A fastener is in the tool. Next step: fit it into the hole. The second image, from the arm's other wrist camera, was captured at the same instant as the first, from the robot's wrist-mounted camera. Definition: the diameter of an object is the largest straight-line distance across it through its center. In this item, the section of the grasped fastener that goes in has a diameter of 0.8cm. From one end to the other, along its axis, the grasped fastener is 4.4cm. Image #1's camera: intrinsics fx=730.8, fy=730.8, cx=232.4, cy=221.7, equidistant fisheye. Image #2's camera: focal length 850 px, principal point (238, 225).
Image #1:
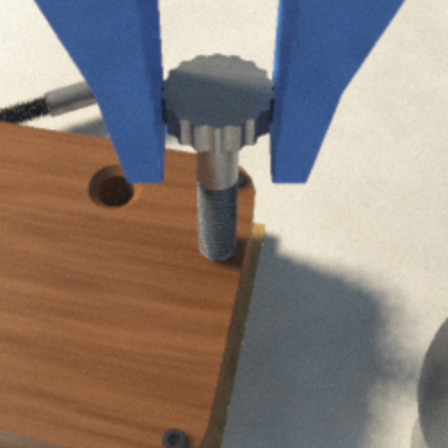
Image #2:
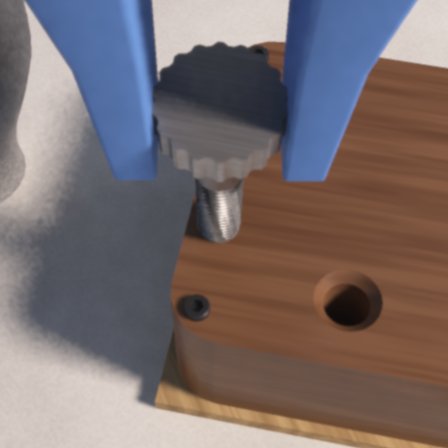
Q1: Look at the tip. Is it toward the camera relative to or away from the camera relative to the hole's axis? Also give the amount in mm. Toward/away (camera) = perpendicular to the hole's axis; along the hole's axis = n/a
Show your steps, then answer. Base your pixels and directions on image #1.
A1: Image #1: tip at (217, 246), hole at (115, 186)
Image #2: tip at (218, 224), hole at (348, 300)
Let g be the gap along the axis, d the offset away from image #1's camera, and s the offset to the right in image #1
s ≈ 20.5 mm
In image #1 it looks -16.7 mm out along the axis: 0.55 g + 0.83 d - 0.1 s = -16.7
In image #2 it looks 6.5 mm out along the axis: 0.46 g - 0.79 d - 0.4 s = 6.5
Solving: g = 0.8 mm, d = -18.2 mm
Answer: 18.2 mm toward
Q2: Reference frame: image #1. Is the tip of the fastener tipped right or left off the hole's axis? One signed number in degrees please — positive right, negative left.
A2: -1
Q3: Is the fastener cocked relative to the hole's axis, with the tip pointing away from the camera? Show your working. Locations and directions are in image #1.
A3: Tip at (217, 246)
30 mm back along its center line: (217, 146)
If it were straight, that would be at (218, 166)
The difference has a component of 21.0 px away from the camera
At about 4.65 px/mm, that's 21.0 / 4.65 = 4.5 mm
Its back end leans asin(4.5 / 30) = 9° that way, so its tip points toward the camera
Answer: No
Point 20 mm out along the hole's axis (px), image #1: (103, 133)
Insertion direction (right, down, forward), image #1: [-0.02, 0.50, 0.87]
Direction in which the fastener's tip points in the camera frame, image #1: [-0.02, 0.62, 0.78]
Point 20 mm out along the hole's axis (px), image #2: (364, 242)
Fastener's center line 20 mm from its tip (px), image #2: (219, 176)
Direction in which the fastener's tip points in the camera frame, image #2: [-0.03, 0.39, 0.92]
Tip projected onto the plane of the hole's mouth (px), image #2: (218, 226)
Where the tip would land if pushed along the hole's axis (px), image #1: (217, 247)
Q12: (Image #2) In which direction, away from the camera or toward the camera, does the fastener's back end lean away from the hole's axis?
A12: Toward
